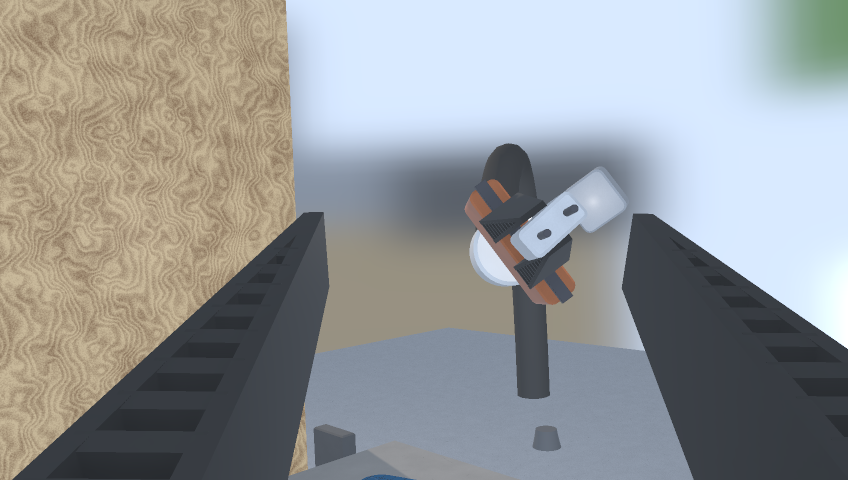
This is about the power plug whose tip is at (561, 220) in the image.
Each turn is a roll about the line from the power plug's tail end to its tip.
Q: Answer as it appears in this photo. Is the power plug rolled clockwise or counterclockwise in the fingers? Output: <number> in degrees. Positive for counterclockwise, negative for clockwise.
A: 5
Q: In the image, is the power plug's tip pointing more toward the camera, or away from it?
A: Toward
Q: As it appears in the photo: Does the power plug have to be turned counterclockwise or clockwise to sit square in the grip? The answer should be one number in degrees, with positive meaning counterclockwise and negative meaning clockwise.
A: -5
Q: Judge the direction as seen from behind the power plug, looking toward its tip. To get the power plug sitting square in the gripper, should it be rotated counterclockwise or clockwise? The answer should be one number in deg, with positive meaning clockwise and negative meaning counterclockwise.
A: -5
